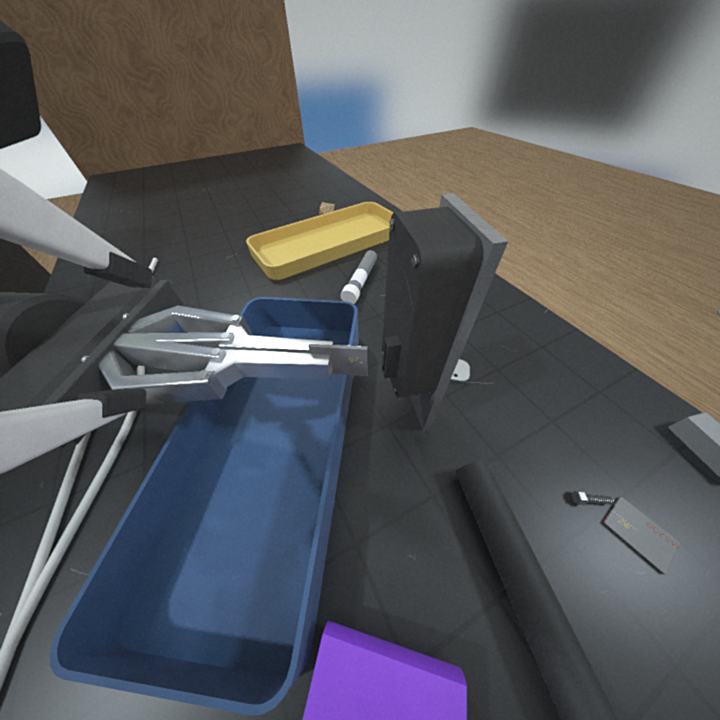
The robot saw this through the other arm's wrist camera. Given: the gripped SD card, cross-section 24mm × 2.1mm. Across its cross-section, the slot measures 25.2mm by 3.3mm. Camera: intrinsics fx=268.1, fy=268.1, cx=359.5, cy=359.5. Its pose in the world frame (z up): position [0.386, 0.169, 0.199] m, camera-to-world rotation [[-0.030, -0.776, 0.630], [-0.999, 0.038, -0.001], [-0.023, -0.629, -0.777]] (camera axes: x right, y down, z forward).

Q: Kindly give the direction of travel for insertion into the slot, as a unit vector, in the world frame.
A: [0.18, -0.98, 0.00]
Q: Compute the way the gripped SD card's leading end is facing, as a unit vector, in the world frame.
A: [-0.13, -0.99, 0.01]
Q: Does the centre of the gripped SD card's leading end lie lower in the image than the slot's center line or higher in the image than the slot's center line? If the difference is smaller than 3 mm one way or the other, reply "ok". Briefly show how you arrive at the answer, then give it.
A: Leading end at [367, 362], slot at [384, 359]
Gap along the axis ≈ 9.8 mm
Pushed straight in, it lands at [384, 359]
Its miss has a component of 0.2 px up in the image
Scale that way ≈ 1.77 px/mm
Offset = 0.2 / 1.77 = 0.1 mm
Answer: ok
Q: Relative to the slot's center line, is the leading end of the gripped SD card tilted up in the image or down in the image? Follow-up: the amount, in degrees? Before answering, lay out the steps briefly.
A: Leading end at [367, 362]
20 mm back along its center line: [332, 360]
If it were straight, that would be at [332, 368]
The difference has a component of 8.2 px up in the image
At about 1.79 px/mm, that's 8.2 / 1.79 = 4.6 mm
Its back end leans asin(4.6 / 20) = 13° that way, so its leading end points down in the image
Answer: down, 13°
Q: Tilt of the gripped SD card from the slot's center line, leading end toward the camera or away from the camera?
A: toward
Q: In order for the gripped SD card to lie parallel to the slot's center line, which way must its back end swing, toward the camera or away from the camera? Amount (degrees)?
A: toward, 12°
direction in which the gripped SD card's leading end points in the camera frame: [0.99, 0.05, -0.09]
